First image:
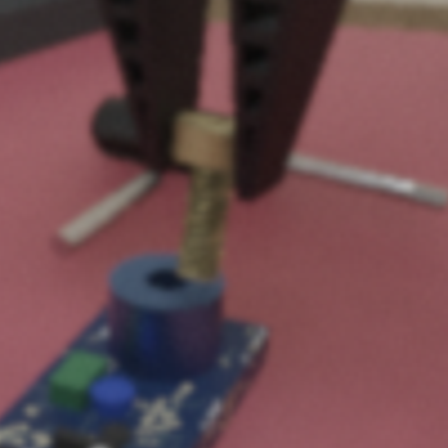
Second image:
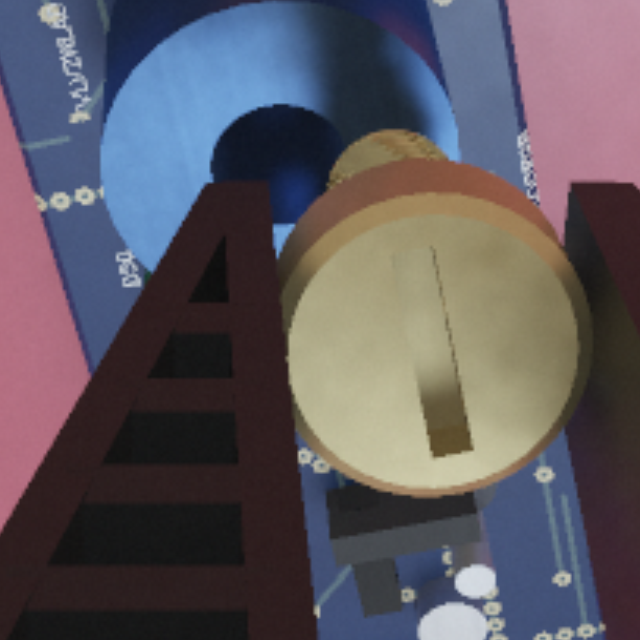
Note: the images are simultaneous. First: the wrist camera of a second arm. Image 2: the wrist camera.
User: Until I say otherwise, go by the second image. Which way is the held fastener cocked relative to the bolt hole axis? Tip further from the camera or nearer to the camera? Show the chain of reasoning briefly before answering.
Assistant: Tip at (391, 191)
20 mm back along its center line: (419, 301)
If it were straight, that would be at (425, 387)
The difference has a component of 79.5 px nearer to the camera
At about 16.33 px/mm, that's 79.5 / 16.33 = 4.9 mm
Its rear end leans asin(4.9 / 20) = 14° that way, so its tip points further from the camera
Answer: further

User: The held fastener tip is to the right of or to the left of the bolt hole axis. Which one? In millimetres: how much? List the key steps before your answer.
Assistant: Tip at (391, 191), bolt hole at (279, 165)
Gap along the axis ≈ 3.1 mm
Pushed straight in, it lands at (387, 165)
Its miss has a component of 107.2 px to the right
Scale that way ≈ 16.64 px/mm
Offset = 107.2 / 16.64 = 6.4 mm
Answer: 6.4 mm right

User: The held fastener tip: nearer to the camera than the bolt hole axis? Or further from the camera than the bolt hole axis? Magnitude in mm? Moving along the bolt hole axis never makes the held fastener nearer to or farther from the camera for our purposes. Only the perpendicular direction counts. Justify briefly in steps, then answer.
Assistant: The second image: tip at (391, 191), bolt hole at (279, 165)
The first image: tip at (197, 275), bolt hole at (167, 279)
Let g be the gap along the axis, d the offset away from the second image's camera, and s the offset to the right in the second image
s ≈ 6.4 mm
In the second image it looks 2.1 mm out along the axis: 0.49 g + 0.87 d - 0.04 s = 2.1
In the first image it looks 1.0 mm out along the axis: 0.88 g - 0.43 d - 0.2 s = 1.0
Solving: g = 3.1 mm, d = 1.0 mm
Answer: 1.0 mm further
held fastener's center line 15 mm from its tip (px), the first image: (210, 193)
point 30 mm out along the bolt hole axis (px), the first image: (171, 124)
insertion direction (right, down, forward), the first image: [0.05, 0.86, 0.51]
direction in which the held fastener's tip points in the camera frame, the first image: [-0.10, 0.94, 0.33]
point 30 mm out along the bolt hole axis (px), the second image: (305, 469)
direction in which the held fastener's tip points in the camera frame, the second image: [0.03, -0.32, 0.95]
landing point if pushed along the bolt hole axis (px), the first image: (196, 290)
